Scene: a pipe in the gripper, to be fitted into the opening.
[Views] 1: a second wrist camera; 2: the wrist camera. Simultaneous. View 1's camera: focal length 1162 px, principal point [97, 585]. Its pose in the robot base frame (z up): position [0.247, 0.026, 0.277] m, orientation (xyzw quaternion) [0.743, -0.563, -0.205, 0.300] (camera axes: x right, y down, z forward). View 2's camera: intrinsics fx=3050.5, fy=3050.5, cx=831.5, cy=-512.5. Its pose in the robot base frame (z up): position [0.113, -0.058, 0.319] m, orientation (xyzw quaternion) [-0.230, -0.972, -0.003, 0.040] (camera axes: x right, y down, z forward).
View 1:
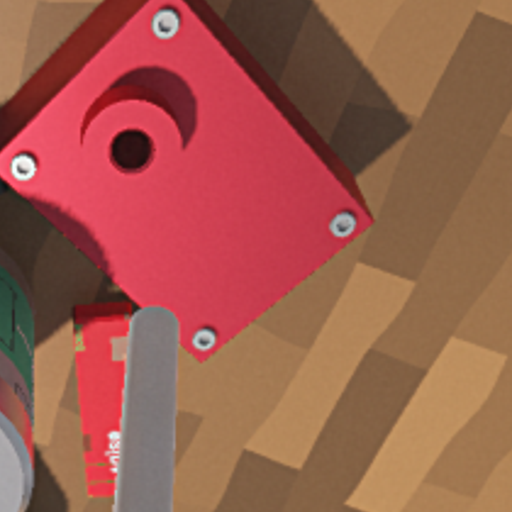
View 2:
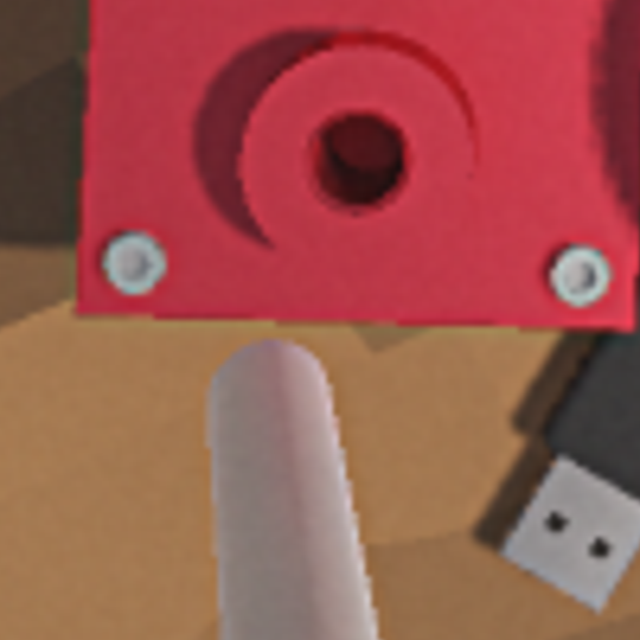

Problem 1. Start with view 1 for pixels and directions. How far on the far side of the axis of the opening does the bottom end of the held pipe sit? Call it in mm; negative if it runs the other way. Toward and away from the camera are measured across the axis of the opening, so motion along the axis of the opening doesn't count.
-1.0
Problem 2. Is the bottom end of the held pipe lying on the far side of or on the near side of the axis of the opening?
near side
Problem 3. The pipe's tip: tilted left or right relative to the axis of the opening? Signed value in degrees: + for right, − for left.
7
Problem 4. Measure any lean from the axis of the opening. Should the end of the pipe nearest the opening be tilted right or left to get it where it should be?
left
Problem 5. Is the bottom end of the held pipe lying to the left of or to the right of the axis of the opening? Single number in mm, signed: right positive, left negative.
-0.3
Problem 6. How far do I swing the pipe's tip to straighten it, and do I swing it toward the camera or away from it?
5°, away from the camera
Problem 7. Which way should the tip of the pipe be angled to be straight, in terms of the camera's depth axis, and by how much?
Away from the camera, 5°
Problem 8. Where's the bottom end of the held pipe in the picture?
[154, 327]
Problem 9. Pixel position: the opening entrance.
[131, 151]
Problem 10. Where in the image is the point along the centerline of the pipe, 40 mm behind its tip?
[143, 497]
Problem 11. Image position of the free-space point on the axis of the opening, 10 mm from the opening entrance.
[134, 171]
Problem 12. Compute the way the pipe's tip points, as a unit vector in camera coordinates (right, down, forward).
[0.07, -0.74, 0.67]
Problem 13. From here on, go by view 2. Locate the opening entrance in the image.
[357, 161]
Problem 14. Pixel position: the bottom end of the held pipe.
[268, 400]
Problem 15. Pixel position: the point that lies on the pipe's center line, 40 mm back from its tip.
[295, 609]
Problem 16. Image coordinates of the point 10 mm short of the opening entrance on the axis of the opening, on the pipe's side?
[348, 185]
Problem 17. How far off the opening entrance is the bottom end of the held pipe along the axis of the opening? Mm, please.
73.5 mm
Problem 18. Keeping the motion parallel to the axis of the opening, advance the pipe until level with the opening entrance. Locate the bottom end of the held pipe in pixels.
[353, 172]
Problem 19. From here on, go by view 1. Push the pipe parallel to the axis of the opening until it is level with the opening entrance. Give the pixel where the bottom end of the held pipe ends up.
[129, 147]
